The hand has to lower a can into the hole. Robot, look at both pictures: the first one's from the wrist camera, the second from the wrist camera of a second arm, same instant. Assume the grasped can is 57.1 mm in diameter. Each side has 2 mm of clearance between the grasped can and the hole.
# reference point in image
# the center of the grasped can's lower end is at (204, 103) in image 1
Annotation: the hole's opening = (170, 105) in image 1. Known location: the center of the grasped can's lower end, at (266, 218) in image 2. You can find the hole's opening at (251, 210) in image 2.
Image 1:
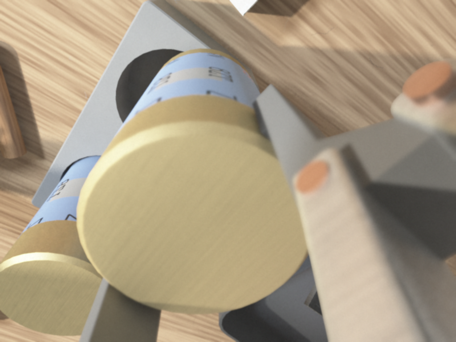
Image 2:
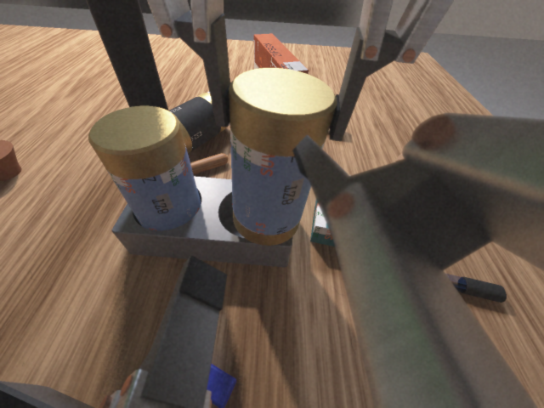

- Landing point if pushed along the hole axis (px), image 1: (204, 99)
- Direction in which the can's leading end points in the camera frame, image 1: [-0.06, -0.48, 0.88]
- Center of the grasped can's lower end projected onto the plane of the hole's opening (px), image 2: (266, 223)
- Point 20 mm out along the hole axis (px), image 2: (251, 195)
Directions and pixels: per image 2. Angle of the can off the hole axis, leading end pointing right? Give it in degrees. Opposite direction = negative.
-3.0
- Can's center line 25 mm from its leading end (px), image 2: (269, 198)
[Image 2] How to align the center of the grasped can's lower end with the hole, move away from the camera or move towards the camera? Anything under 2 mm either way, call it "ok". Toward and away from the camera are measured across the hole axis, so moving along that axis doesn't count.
Away
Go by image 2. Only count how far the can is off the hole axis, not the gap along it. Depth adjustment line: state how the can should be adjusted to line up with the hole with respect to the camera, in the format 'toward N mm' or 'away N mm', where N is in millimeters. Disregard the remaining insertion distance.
away 15 mm
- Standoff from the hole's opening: 7 mm
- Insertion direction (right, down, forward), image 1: [-0.04, -0.52, 0.85]
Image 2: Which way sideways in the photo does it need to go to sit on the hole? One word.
left
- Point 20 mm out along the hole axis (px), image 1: (166, 118)
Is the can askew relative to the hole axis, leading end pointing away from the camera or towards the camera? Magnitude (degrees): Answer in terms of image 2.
1.0° towards
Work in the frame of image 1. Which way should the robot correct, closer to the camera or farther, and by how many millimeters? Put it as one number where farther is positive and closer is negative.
+8 mm
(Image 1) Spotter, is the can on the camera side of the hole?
Yes
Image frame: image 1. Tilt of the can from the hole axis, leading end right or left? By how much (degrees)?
0.0°
